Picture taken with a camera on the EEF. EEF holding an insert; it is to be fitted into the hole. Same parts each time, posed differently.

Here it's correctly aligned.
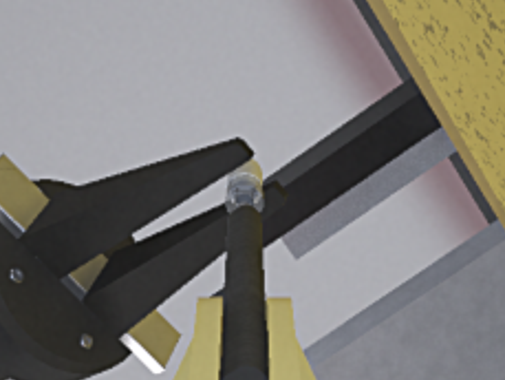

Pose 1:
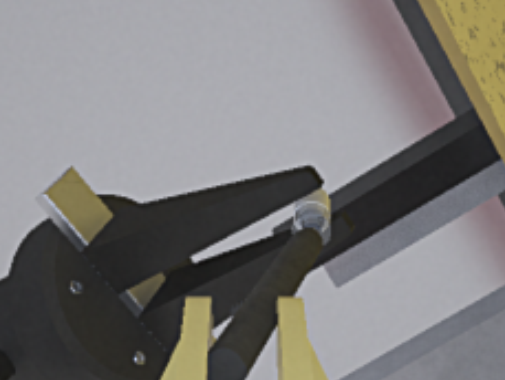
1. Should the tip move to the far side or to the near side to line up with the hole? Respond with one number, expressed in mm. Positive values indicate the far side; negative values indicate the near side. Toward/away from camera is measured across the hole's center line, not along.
0.0

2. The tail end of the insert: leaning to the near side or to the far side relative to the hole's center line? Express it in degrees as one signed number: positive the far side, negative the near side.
-6

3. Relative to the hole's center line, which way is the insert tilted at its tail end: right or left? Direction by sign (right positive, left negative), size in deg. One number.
-12

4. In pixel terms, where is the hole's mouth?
(311, 231)

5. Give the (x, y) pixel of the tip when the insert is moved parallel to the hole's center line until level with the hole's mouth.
(311, 231)

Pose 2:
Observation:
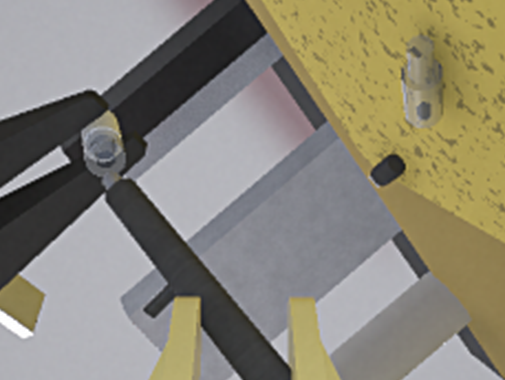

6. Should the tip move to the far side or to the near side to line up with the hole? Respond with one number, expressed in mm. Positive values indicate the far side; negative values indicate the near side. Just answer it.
0.0

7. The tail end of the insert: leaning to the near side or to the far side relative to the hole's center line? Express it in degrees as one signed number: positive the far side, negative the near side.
10

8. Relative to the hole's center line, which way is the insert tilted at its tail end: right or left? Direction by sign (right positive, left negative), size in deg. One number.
18

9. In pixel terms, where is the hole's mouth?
(106, 159)

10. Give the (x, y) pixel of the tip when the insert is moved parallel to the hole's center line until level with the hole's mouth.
(106, 159)

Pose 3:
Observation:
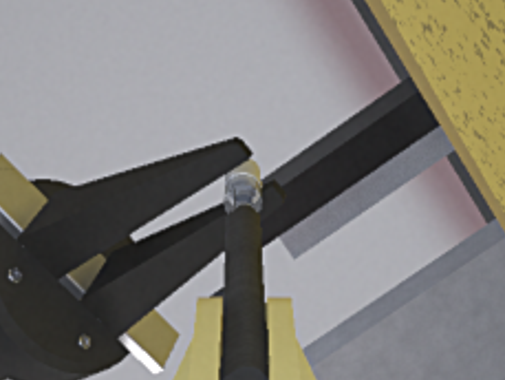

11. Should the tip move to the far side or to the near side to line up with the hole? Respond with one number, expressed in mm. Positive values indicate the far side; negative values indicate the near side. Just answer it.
0.0

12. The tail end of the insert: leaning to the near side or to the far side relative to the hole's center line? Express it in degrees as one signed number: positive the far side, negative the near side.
0

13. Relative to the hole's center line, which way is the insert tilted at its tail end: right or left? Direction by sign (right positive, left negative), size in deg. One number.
0

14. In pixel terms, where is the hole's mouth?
(242, 202)

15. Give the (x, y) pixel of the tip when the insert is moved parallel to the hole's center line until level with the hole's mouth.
(242, 202)

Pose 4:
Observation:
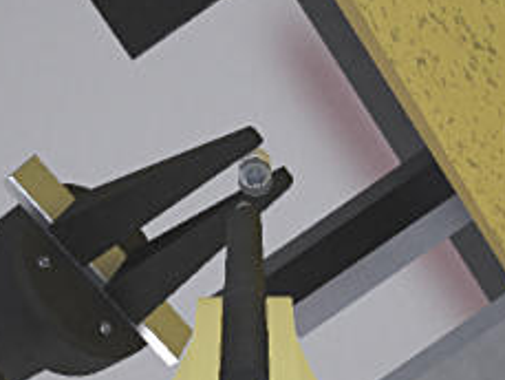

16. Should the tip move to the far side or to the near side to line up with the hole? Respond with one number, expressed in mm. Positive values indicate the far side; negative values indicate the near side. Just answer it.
-0.1

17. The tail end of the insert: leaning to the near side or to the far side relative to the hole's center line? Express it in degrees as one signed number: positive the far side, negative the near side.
7

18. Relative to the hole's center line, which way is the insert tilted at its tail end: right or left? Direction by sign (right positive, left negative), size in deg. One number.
0

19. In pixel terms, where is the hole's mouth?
(255, 179)

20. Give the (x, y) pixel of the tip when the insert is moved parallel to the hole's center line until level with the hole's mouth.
(244, 180)

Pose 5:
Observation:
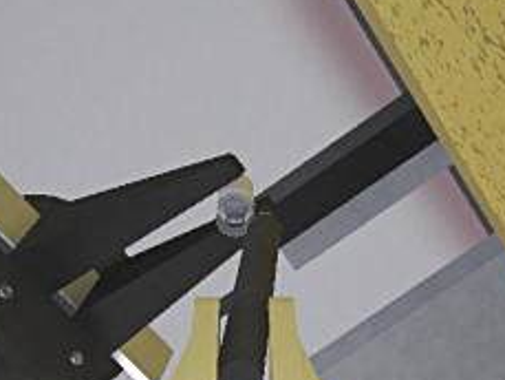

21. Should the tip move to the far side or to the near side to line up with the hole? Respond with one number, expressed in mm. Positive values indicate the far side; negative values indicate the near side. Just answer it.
0.0

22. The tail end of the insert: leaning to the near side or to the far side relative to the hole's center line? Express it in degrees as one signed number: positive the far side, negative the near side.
-2

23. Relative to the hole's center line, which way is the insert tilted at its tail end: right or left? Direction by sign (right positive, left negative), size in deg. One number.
-5

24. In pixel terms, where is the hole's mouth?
(235, 219)

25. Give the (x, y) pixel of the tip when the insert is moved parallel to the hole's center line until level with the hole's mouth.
(265, 218)

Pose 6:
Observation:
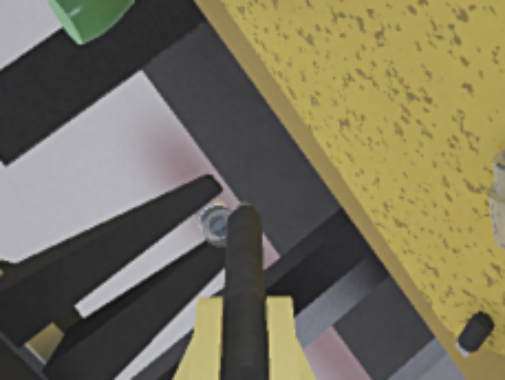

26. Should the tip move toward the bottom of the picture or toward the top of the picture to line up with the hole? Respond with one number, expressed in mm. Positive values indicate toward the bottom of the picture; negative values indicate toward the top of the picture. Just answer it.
6.7

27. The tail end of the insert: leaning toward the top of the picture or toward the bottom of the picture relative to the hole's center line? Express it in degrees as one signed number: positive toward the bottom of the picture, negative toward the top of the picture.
14

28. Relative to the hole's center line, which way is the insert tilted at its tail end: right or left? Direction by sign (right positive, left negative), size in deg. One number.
-9

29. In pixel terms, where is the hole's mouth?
(221, 228)

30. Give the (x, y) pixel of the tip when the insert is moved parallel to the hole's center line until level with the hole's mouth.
(239, 204)

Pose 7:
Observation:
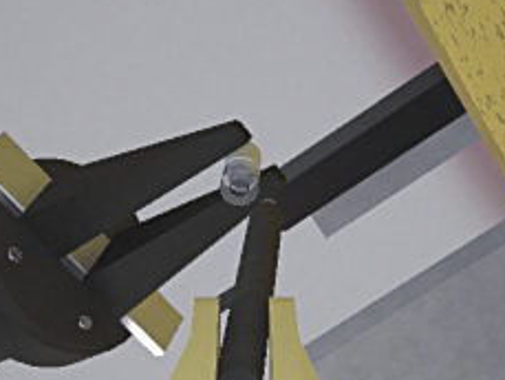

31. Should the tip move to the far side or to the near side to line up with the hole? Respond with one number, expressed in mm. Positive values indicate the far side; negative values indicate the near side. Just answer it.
-4.0

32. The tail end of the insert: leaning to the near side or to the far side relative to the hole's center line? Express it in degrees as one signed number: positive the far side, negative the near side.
0

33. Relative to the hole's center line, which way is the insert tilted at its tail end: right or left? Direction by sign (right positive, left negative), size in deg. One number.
-3

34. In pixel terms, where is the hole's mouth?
(239, 187)

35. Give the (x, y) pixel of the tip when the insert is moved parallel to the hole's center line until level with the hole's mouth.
(268, 203)
